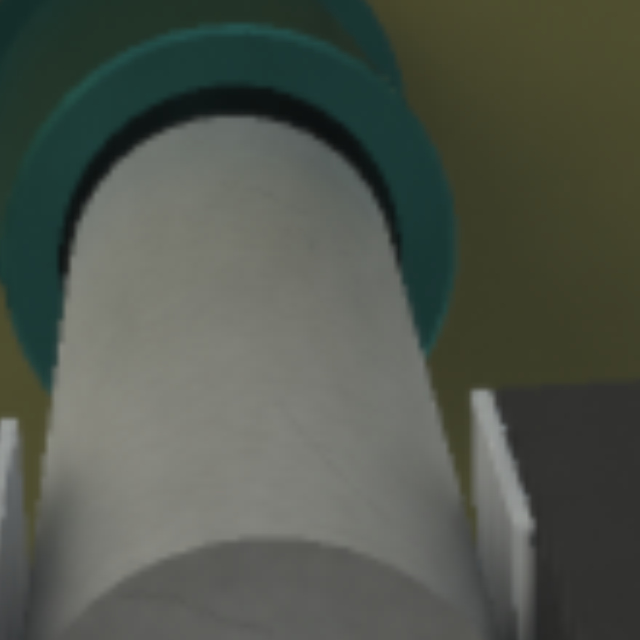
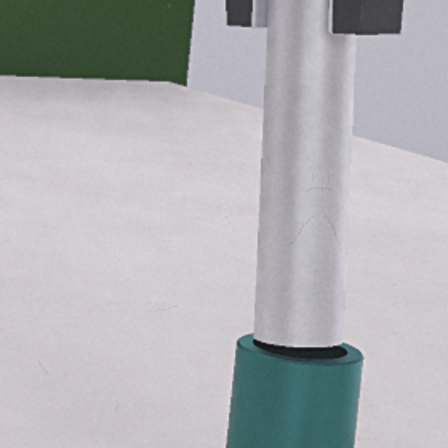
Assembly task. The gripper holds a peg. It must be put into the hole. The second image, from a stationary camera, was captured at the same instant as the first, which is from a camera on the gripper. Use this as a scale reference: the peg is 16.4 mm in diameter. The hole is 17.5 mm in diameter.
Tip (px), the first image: (231, 277)
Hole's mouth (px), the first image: (230, 256)
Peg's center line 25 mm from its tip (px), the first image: (239, 392)
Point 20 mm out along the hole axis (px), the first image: (267, 342)
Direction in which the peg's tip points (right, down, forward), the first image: [0.05, -0.33, 0.94]
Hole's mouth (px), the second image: (300, 347)
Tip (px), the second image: (298, 338)
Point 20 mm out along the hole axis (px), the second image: (311, 238)
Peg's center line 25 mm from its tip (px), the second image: (304, 201)
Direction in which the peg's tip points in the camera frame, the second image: [-0.04, 1.00, -0.02]
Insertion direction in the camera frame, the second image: [-0.10, 0.99, 0.03]
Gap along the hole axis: 1.6 mm
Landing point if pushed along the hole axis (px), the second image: (297, 347)
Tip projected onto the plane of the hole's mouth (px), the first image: (228, 271)
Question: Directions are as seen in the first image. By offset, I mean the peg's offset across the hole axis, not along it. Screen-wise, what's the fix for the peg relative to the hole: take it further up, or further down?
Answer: Take it further up on the screen.
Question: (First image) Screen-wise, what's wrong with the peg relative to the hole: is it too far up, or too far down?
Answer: It's too far down on the screen.
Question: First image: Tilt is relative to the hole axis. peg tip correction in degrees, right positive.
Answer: -4
